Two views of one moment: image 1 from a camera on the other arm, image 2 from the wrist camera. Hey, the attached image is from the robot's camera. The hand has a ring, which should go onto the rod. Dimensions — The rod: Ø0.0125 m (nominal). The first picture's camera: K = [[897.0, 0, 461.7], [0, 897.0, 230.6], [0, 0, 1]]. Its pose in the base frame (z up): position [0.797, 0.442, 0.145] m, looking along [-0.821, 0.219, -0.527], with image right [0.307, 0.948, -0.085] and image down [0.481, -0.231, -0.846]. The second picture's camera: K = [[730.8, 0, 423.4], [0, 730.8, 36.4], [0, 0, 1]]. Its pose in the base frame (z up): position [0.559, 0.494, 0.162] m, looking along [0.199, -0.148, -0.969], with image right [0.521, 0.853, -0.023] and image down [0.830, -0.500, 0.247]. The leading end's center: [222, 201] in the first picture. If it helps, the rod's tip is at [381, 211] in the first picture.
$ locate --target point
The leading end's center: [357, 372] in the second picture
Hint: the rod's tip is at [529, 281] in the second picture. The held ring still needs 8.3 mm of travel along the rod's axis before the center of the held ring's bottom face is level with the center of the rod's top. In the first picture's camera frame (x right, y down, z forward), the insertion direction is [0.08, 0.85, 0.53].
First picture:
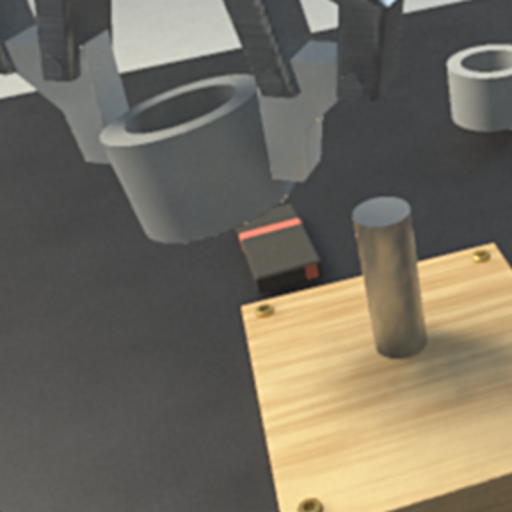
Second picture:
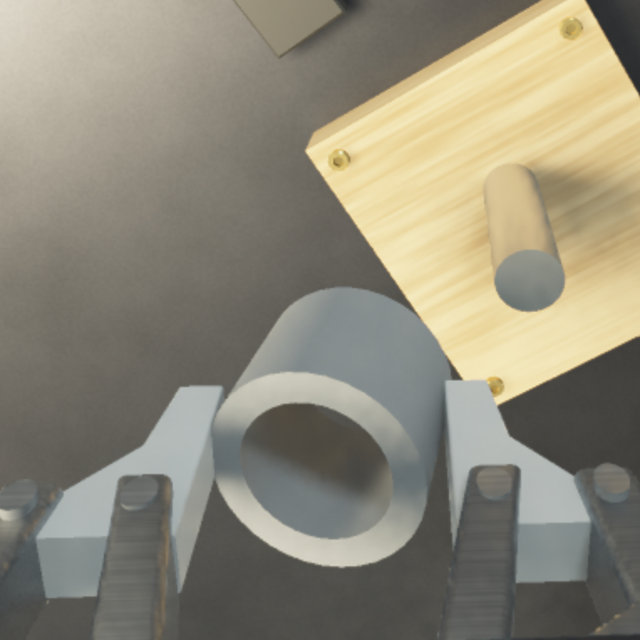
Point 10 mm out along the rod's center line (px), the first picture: [374, 170]
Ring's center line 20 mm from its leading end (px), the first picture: [184, 114]
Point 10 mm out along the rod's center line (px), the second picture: [537, 316]
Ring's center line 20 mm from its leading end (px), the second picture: [318, 464]
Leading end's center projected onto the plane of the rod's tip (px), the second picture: [363, 340]
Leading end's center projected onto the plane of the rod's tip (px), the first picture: [230, 235]
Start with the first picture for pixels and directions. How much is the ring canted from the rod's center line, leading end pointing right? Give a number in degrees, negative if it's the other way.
9
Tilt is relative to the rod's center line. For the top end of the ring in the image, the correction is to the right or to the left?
right
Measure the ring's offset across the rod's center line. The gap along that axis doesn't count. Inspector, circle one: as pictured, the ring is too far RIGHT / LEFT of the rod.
Left
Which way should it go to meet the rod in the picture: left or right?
Right
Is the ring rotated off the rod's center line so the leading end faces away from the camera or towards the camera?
Towards
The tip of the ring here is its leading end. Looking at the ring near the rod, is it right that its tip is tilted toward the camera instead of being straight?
Yes
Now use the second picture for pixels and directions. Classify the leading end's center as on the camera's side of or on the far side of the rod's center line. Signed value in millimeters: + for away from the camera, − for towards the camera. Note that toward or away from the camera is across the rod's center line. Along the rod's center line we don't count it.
12.2
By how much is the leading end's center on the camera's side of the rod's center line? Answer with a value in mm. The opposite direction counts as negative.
-12.2
